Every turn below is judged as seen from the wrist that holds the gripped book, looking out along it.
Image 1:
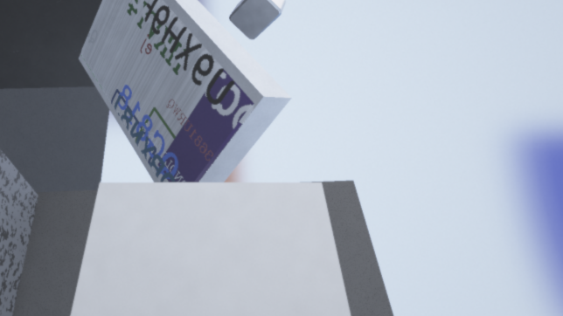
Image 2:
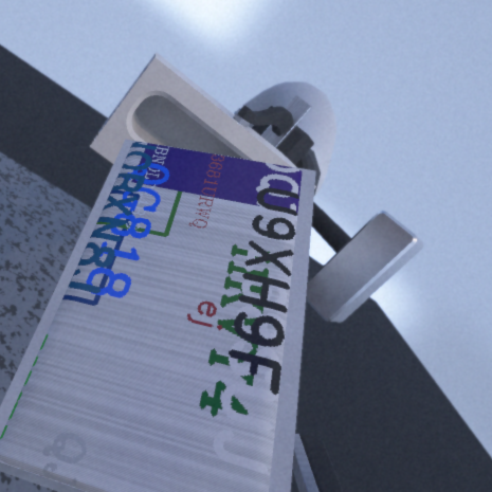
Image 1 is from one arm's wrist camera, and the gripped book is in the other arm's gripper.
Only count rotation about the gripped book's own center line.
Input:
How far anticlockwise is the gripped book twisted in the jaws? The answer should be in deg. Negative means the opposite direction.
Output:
4
